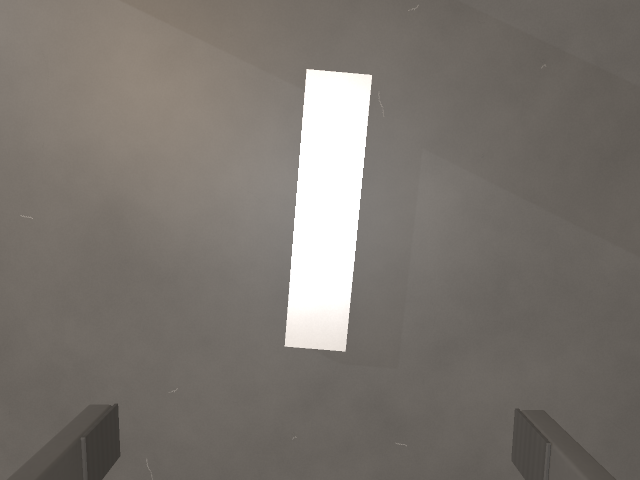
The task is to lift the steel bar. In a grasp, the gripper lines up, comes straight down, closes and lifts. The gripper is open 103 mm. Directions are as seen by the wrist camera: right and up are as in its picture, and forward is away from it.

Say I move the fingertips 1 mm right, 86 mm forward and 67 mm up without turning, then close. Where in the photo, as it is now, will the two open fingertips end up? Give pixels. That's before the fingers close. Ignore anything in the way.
[210, 203] and [428, 206]

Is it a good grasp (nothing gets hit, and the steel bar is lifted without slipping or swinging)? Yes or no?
Yes

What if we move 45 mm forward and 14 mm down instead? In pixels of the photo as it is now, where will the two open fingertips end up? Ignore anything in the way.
[179, 409] and [455, 413]

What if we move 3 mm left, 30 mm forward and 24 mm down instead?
[155, 459] and [461, 463]

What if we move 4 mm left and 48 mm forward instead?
[170, 370] and [441, 374]

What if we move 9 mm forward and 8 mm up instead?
[134, 388] and [498, 392]

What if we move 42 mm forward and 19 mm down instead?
[176, 427] and [458, 430]

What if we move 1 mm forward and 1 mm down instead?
[121, 433] and [511, 438]
